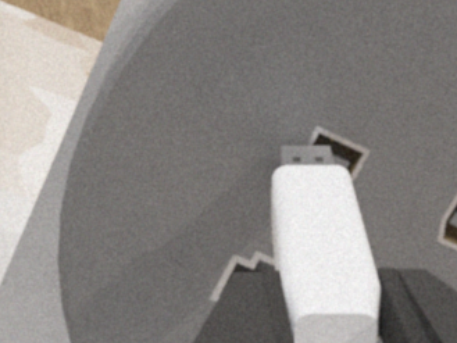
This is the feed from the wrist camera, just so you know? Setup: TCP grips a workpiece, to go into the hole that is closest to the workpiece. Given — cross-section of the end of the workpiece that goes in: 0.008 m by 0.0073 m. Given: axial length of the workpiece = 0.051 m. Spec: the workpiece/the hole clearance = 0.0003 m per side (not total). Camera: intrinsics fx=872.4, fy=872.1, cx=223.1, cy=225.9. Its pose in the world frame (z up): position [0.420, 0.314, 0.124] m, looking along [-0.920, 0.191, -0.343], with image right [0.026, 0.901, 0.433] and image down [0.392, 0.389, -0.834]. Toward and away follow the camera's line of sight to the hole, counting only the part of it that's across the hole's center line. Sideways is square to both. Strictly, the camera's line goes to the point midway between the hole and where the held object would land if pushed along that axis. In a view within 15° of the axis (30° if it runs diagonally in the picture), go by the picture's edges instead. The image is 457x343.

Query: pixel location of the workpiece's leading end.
[304, 165]

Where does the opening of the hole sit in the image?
[330, 162]

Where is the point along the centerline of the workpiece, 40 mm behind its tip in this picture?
[326, 295]

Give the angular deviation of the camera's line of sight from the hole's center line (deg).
21°

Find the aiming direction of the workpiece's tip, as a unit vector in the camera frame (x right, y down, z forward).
[0.01, -0.47, 0.88]

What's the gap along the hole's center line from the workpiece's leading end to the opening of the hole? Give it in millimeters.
2 mm

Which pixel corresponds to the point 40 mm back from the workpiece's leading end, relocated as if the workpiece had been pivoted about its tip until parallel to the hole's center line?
[340, 271]

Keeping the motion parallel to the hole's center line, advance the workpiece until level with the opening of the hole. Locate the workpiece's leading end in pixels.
[303, 162]

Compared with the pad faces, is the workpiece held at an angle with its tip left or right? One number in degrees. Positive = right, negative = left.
+2

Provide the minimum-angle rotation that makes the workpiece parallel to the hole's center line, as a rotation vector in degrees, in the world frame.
[0, -5, 0]

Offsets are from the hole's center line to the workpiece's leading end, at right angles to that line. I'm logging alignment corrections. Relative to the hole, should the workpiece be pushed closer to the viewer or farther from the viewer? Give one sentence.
It should be pushed farther from the viewer.

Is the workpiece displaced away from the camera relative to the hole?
No

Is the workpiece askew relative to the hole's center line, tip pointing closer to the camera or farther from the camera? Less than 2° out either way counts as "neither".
Closer

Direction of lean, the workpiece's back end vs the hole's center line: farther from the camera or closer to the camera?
Farther

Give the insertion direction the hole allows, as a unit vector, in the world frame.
[-1.00, 0.00, 0.00]

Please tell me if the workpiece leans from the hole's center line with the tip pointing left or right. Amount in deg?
Right, 4°

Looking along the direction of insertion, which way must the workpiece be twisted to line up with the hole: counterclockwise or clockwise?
clockwise

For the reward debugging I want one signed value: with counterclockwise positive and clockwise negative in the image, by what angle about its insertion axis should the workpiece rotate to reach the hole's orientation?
-26°

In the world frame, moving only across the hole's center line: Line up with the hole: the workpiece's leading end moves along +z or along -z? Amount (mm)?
+z, 2 mm

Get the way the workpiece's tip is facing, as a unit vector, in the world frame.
[-1.00, 0.00, 0.09]
